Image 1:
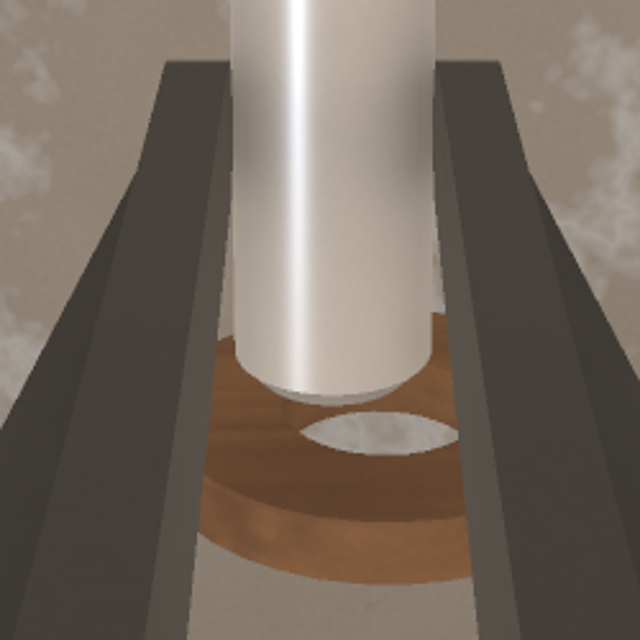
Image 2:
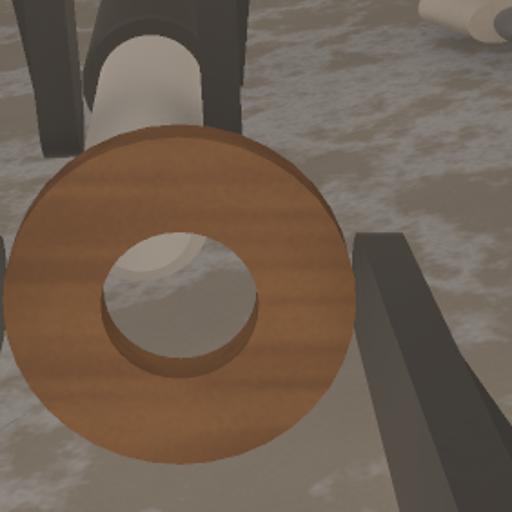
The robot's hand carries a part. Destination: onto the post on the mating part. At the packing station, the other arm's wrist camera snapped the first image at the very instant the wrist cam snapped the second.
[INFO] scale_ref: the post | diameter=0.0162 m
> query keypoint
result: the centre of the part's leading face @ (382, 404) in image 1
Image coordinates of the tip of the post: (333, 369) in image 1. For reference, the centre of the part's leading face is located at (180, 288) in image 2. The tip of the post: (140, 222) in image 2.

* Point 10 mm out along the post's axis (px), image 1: (333, 476)
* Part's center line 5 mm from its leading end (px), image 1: (381, 456)
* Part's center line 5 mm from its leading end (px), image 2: (179, 305)
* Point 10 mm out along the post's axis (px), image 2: (138, 254)
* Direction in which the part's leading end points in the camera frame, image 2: [-0.01, -0.29, 0.96]
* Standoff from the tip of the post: 0.64 cm
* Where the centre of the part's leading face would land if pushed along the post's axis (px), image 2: (180, 266)
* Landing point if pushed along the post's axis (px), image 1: (382, 337)
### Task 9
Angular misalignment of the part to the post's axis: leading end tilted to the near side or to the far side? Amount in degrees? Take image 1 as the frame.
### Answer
Far side, 1 deg
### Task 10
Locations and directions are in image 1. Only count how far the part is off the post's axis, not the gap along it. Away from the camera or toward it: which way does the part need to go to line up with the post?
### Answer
toward
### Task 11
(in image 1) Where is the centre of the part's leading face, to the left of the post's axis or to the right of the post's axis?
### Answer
Right
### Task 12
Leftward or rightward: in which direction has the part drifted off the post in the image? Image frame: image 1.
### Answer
Rightward
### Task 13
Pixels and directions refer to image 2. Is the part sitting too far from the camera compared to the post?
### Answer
Yes
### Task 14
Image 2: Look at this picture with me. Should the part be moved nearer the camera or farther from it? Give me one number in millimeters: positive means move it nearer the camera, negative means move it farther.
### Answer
+5.3 mm
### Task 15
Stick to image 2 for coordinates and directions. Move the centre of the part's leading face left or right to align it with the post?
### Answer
Left
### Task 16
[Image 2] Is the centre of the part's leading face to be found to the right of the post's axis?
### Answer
Yes
